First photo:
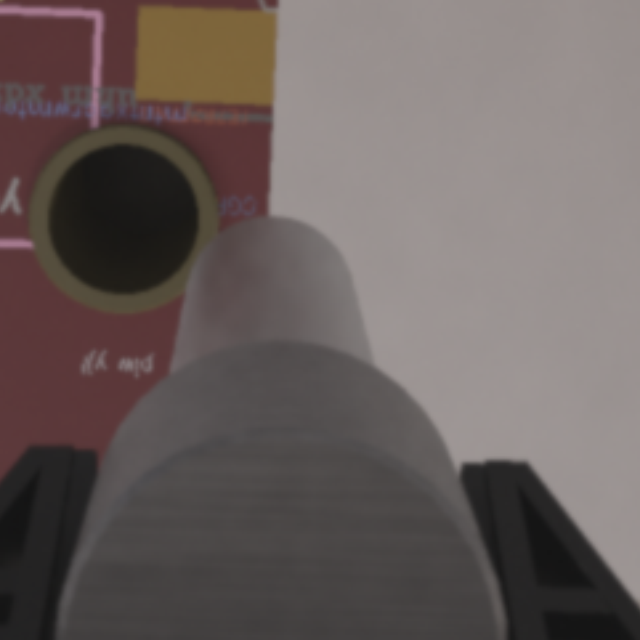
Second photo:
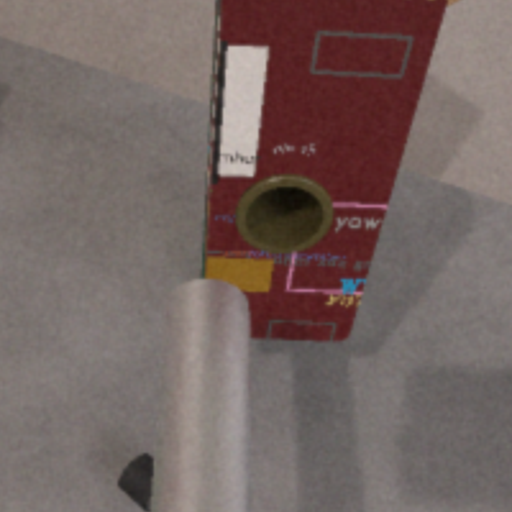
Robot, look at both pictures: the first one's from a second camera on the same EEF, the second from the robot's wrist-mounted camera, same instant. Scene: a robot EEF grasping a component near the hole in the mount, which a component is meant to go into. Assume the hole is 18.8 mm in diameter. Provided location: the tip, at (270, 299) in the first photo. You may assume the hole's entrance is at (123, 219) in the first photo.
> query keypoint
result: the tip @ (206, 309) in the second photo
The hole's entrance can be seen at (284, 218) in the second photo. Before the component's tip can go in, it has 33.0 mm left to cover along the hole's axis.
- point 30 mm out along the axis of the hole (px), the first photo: (102, 264)
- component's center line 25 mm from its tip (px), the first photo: (272, 356)
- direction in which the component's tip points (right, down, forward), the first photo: [-0.02, -0.03, 1.00]
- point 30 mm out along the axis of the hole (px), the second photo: (289, 310)
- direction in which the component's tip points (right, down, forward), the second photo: [0.02, -0.81, 0.59]
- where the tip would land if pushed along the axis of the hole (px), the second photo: (209, 206)
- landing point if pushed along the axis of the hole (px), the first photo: (269, 244)
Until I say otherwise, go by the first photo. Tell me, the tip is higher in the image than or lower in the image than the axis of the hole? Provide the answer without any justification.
lower
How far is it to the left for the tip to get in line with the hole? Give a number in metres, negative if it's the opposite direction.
0.0179
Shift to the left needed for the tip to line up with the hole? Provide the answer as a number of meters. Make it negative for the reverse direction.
0.0179
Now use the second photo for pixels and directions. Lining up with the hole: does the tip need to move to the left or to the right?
right
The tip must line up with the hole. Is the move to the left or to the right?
right
